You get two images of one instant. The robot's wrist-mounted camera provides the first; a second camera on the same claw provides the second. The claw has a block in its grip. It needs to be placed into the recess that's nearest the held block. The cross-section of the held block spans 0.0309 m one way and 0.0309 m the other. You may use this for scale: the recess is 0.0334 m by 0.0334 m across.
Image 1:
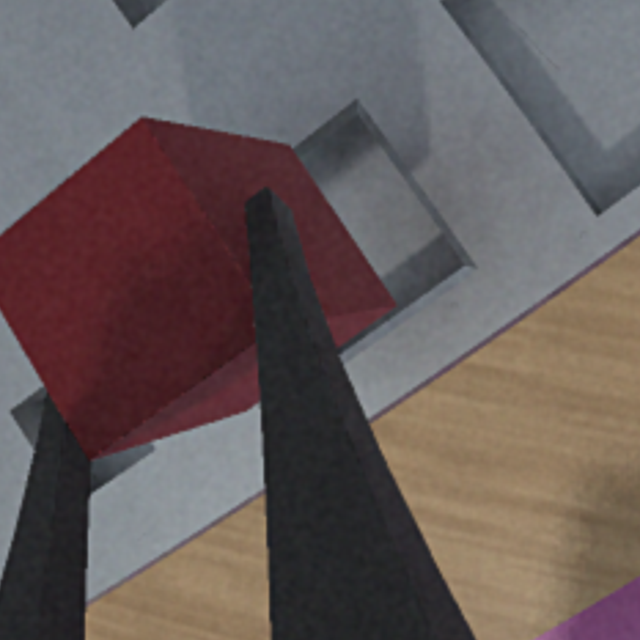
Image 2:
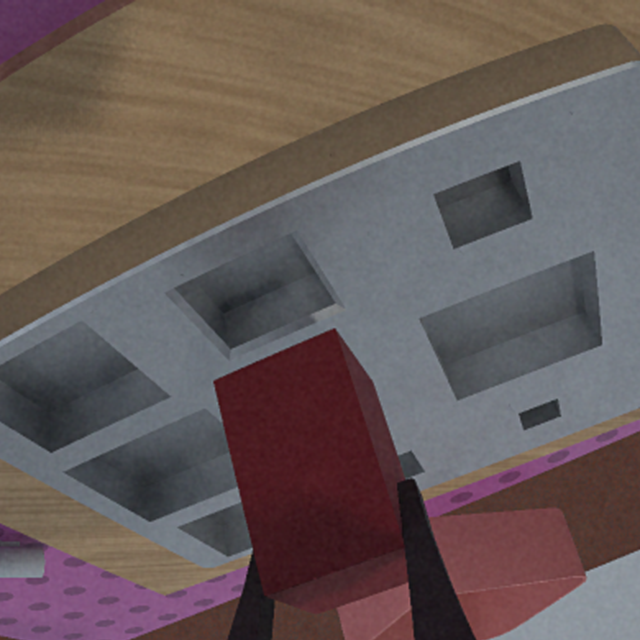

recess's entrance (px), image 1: x=336, y=243
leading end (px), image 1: x=268, y=279
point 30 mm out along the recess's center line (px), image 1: x=285, y=255
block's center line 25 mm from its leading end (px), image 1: x=204, y=284
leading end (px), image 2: x=297, y=380
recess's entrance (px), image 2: x=259, y=300
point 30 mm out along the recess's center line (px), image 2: x=282, y=392
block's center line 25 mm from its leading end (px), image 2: x=323, y=471
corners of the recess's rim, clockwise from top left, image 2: x=174, y=293, x=292, y=238, x=337, y=308, x=231, y=354
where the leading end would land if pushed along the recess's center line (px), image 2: x=273, y=290
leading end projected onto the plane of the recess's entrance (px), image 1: x=320, y=265

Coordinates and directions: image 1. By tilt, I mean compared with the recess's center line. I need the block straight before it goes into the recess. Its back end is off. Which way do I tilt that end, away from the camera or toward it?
Toward the camera.

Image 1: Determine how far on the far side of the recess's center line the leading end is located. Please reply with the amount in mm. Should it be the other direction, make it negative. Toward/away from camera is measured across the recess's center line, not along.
3.9

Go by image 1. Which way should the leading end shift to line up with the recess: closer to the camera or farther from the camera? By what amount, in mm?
3.9 mm closer

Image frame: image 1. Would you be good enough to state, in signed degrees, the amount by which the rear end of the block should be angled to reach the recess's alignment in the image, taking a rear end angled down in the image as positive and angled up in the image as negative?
+4°

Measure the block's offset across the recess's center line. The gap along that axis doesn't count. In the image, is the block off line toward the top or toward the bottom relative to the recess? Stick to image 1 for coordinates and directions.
Toward the bottom

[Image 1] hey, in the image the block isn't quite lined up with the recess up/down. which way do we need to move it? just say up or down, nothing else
up

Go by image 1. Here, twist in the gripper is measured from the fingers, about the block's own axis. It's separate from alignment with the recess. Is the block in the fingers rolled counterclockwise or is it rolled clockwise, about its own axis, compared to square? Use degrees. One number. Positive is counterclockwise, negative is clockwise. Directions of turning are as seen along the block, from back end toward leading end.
0
